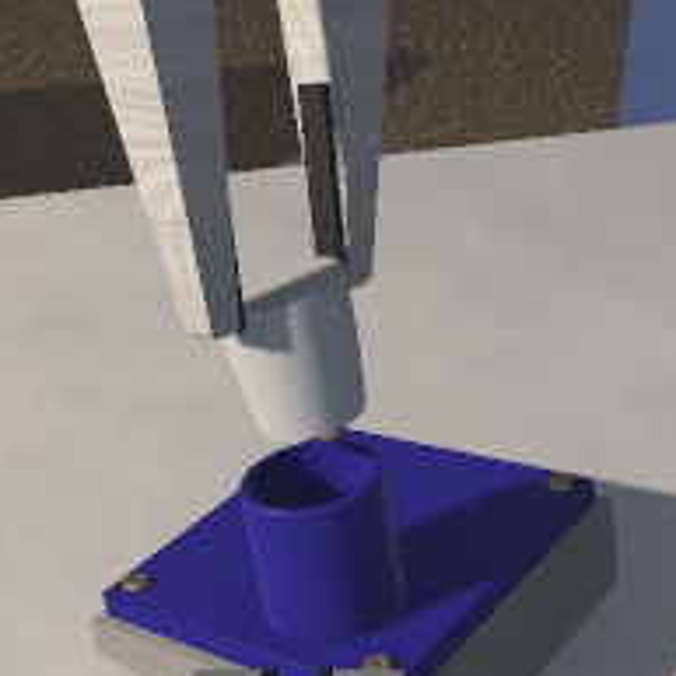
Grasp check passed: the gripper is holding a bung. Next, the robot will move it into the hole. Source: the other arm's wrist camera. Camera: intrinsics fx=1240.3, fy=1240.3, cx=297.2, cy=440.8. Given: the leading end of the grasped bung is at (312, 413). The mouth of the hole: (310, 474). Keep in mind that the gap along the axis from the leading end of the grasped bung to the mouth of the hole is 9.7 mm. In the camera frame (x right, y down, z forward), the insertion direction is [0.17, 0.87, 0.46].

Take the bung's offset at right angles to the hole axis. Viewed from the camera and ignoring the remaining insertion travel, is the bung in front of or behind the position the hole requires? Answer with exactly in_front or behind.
behind
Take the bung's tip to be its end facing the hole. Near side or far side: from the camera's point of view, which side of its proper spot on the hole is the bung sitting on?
Far side
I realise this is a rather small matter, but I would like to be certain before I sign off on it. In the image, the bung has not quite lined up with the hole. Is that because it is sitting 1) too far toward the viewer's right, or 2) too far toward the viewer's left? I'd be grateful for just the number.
1
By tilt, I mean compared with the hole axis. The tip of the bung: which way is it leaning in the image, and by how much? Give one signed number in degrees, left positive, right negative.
-4°
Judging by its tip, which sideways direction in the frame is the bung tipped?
Right
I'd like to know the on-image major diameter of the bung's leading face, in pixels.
111 px
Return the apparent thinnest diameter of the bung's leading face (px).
45 px
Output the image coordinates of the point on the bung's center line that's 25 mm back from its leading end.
(280, 293)
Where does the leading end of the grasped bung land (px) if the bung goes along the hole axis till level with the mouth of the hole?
(320, 457)
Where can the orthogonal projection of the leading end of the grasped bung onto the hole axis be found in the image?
(301, 430)
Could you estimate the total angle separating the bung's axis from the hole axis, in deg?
4 degrees
